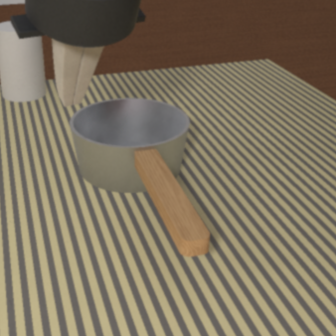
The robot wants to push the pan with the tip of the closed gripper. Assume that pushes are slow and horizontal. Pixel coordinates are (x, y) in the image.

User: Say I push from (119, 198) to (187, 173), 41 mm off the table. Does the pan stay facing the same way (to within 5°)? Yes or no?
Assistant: No
